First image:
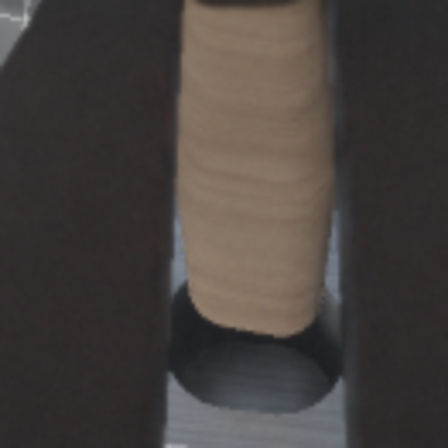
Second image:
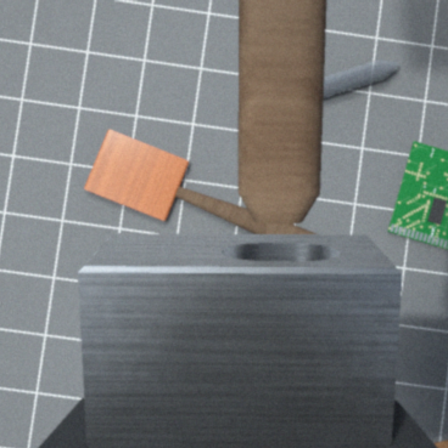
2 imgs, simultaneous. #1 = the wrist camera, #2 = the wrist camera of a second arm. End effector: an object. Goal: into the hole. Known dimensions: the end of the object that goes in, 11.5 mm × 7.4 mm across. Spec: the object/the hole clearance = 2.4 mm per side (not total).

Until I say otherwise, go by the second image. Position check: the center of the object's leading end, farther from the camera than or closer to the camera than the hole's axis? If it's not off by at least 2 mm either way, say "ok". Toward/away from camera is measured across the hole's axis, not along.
Farther
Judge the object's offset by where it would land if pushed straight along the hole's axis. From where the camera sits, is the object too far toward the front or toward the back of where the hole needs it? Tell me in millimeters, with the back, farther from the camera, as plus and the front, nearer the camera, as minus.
+2.7 mm
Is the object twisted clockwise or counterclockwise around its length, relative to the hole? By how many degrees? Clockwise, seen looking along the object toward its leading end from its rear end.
Clockwise, 4 deg
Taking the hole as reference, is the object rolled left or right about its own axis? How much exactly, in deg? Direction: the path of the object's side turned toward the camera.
Left, 4 deg
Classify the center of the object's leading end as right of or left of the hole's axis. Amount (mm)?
Left, 0.4 mm
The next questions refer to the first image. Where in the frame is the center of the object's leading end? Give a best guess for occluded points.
[255, 295]
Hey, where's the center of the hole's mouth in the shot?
[255, 337]
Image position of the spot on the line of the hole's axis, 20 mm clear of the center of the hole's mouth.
[255, 286]
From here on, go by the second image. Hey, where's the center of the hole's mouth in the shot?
[280, 251]
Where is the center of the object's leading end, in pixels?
[278, 221]
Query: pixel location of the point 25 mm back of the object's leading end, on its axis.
[282, 35]
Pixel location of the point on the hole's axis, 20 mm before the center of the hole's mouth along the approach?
[283, 104]
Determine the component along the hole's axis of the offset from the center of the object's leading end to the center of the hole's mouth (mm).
3.9 mm
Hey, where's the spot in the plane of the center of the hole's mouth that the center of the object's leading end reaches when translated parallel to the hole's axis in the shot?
[277, 247]
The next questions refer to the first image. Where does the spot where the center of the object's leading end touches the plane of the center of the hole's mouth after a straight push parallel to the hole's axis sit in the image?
[255, 305]
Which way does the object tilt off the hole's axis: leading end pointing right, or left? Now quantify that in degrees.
0 deg
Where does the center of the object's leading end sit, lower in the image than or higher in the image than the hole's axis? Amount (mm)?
Higher, 2.7 mm
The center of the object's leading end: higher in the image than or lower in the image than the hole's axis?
Higher
